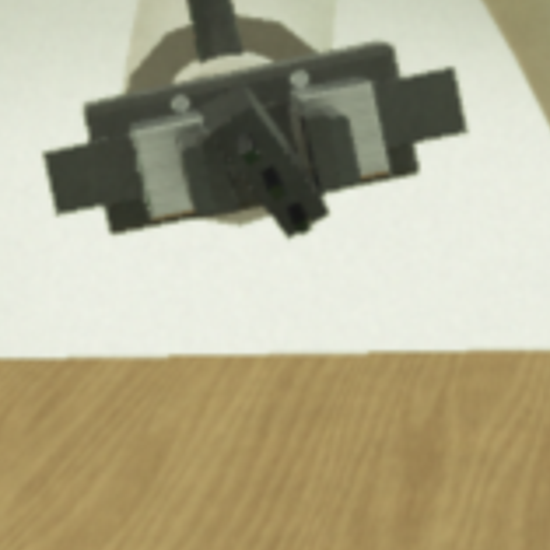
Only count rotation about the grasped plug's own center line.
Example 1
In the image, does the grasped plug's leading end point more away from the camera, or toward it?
Toward
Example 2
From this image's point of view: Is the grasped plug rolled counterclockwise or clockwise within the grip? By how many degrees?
Counterclockwise, 23°
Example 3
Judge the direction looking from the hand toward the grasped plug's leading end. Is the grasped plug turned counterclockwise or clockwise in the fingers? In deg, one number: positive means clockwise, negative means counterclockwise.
23
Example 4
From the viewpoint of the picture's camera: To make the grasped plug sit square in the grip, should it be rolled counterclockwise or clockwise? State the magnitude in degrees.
Clockwise, 23°
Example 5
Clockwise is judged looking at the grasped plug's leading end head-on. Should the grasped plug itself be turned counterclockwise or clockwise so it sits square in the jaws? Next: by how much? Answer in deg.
Clockwise, 23°
